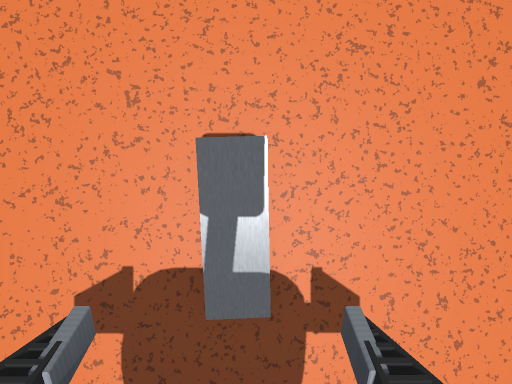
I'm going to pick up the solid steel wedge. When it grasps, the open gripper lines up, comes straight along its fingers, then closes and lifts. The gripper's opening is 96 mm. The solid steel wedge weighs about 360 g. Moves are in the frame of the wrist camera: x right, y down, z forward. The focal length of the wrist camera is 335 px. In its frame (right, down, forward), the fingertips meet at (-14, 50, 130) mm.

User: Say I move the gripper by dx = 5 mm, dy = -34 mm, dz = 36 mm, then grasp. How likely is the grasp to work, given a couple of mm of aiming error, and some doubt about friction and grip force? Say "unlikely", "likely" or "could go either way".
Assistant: unlikely

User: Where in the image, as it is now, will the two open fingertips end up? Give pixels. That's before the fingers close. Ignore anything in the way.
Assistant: (138, 222) and (333, 224)

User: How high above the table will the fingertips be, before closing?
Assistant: 22 mm

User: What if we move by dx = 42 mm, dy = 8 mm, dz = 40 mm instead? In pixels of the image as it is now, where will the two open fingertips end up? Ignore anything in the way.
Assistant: (216, 304) and (405, 304)

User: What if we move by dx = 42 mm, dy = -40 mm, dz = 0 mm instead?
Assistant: (203, 216) and (450, 218)

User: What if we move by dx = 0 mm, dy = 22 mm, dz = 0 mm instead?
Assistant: (93, 377) and (342, 376)

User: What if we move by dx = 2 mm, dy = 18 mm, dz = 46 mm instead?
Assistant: (140, 321) and (323, 321)

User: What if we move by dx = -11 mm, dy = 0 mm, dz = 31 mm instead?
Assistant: (102, 295) and (303, 295)

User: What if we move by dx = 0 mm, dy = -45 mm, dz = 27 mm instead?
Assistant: (122, 200) and (327, 202)

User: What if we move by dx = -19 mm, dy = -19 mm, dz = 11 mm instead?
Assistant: (60, 263) and (290, 264)

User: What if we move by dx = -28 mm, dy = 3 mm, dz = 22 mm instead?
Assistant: (55, 308) and (268, 308)
